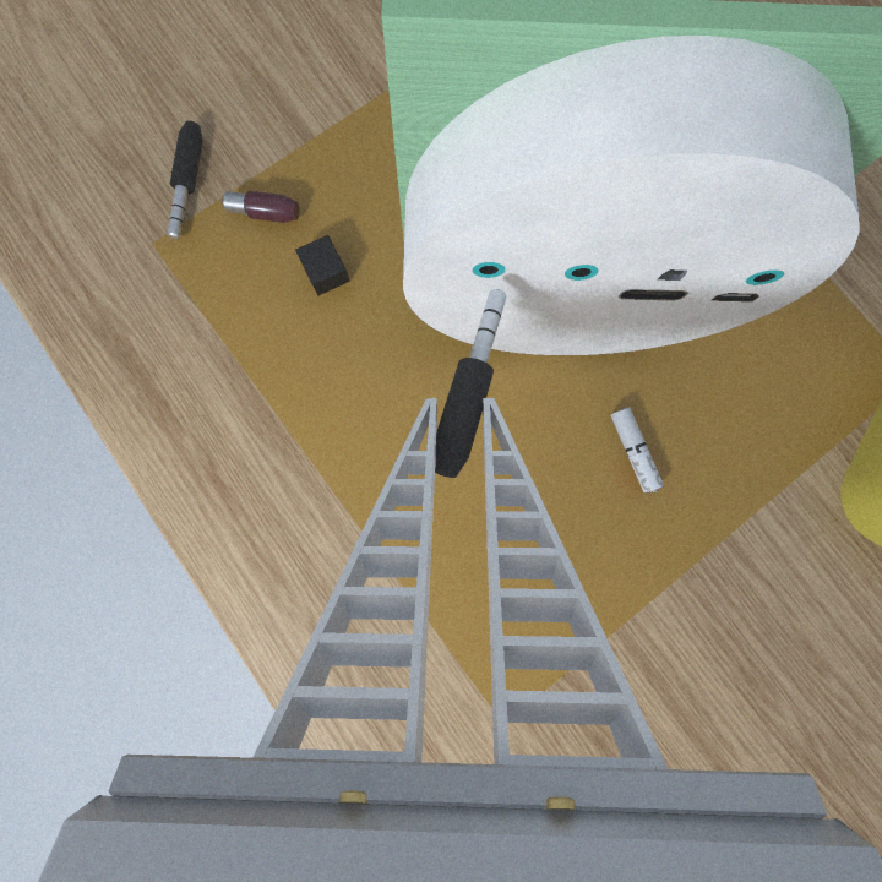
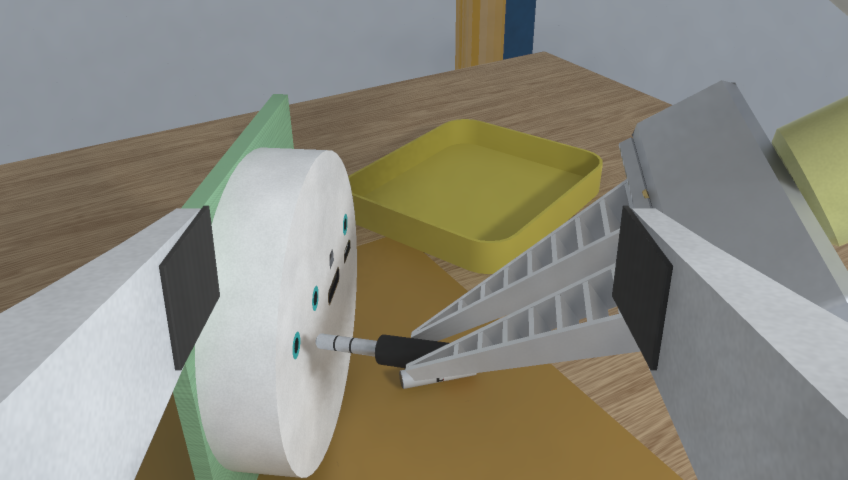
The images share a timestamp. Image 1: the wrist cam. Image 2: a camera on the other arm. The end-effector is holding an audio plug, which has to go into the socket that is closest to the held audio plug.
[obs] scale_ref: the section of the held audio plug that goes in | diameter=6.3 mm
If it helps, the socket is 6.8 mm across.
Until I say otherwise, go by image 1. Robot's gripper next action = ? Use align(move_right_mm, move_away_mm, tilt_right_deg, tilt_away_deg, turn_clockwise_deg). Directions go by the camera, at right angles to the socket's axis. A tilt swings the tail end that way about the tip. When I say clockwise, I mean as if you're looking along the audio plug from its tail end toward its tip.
align(-3.4, 0.1, 14, 11, 0)
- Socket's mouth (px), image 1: (488, 270)
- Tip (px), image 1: (498, 292)
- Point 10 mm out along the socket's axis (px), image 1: (488, 297)
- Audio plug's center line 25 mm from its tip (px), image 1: (479, 354)
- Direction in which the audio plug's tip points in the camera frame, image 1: [0.28, -0.91, 0.30]
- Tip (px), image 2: (318, 340)
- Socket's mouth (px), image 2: (296, 345)
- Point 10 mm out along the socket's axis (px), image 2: (319, 347)
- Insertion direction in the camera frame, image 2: [-0.99, -0.05, 0.11]
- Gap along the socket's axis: 8.6 mm
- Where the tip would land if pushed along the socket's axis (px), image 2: (298, 339)
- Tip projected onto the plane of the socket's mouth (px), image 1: (498, 269)
